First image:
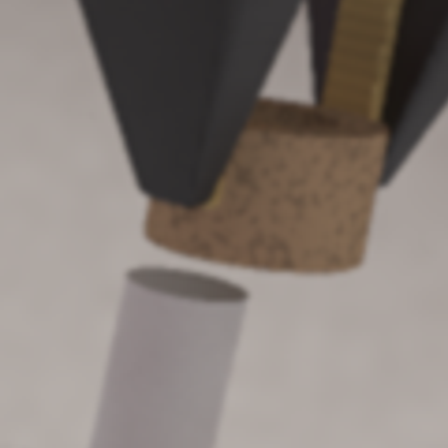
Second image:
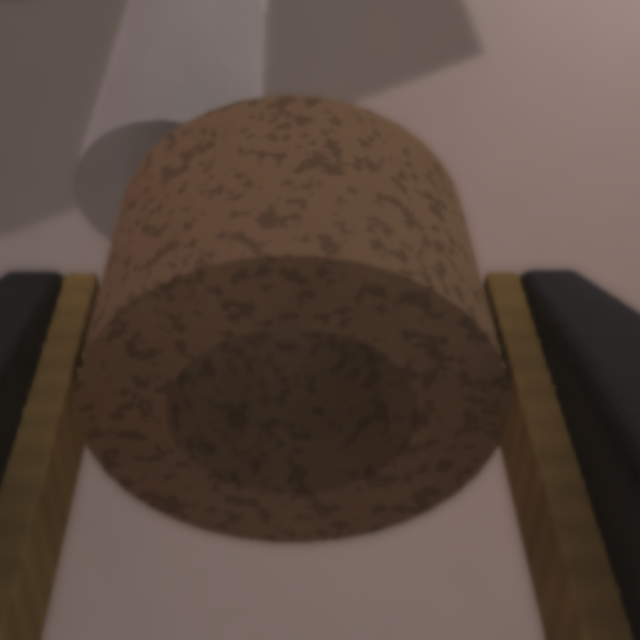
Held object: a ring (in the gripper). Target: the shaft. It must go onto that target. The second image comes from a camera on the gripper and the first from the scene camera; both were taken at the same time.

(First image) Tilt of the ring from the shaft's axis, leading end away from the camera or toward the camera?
toward
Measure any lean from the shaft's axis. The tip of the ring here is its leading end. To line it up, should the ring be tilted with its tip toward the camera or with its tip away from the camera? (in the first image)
Tilt it 2° with its tip away from the camera.
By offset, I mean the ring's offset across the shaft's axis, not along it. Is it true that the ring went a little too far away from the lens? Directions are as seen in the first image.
Yes
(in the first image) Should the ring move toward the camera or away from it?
toward
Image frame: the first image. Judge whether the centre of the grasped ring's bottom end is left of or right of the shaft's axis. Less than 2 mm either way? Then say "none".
right
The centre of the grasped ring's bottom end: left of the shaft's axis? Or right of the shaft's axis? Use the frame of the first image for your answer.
right
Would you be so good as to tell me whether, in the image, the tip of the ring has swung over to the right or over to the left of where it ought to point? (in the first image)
It has swung 3° over to the right.
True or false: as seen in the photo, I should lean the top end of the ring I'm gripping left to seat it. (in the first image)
False
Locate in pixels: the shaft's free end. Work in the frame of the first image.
(187, 284)
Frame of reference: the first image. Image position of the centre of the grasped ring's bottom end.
(252, 249)
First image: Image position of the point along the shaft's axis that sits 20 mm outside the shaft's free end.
(227, 101)
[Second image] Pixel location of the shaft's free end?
(166, 193)
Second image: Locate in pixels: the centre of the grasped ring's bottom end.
(290, 236)
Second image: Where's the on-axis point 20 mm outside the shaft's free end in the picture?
(121, 449)
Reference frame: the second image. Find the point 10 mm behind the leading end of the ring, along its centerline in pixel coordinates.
(291, 351)
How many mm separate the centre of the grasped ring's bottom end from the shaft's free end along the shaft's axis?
4 mm
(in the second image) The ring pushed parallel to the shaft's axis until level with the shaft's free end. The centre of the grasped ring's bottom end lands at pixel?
(290, 201)
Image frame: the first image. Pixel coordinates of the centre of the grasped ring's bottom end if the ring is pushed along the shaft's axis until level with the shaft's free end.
(244, 280)
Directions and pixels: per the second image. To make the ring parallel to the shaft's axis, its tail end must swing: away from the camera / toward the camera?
away
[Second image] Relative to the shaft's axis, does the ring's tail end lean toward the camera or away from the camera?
toward
